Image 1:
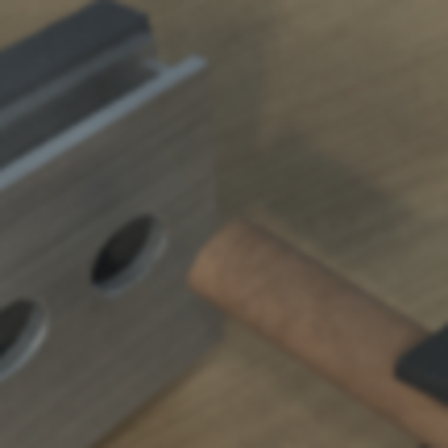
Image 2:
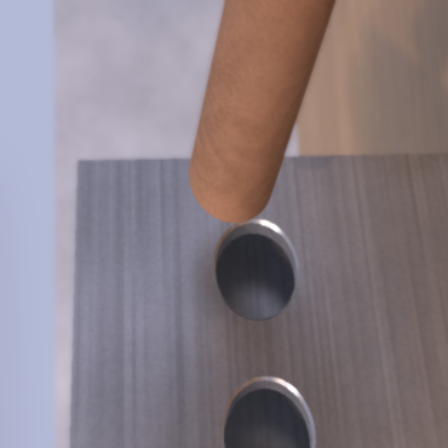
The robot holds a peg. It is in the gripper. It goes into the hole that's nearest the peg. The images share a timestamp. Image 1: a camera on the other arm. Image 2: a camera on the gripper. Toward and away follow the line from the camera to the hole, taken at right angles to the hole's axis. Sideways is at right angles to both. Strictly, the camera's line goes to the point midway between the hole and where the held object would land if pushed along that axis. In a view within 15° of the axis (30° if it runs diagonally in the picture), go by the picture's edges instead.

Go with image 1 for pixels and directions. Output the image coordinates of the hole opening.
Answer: (130, 254)

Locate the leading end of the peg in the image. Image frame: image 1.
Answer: (219, 253)

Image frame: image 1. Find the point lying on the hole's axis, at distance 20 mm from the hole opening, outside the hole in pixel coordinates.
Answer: (205, 299)

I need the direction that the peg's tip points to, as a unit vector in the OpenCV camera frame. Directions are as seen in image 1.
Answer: [-0.78, -0.43, 0.45]

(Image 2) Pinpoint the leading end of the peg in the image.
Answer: (231, 176)

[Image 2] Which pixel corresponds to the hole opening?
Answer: (255, 268)

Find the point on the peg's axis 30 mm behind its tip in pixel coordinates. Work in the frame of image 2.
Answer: (270, 31)

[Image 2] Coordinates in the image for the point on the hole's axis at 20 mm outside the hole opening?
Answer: (260, 203)

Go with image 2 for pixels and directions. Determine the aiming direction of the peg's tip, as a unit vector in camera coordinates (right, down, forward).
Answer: [-0.25, 0.53, 0.81]

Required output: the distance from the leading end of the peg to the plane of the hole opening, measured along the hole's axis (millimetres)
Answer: 16.7 mm

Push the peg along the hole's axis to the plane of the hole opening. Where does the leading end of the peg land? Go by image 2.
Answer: (230, 232)

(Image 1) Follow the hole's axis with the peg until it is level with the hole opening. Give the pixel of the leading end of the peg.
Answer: (156, 217)

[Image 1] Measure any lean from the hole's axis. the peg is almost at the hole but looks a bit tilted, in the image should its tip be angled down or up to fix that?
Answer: its tip should be angled down.

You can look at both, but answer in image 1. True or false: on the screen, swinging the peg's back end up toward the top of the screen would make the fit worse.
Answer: False

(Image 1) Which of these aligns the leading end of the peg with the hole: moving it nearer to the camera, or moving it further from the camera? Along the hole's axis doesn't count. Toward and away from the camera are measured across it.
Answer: Nearer

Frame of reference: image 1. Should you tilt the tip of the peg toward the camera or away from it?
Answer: away

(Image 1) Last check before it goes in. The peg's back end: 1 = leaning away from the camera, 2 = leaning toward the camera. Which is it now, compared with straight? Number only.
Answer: 1

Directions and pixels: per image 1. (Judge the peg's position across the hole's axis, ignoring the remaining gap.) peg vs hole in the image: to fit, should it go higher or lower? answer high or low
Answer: low

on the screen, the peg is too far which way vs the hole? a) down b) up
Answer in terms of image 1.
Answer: b

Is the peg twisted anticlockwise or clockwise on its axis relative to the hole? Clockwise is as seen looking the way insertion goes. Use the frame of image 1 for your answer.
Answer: Clockwise

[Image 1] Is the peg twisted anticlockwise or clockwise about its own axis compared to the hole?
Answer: Clockwise

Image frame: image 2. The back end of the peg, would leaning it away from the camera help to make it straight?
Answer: No
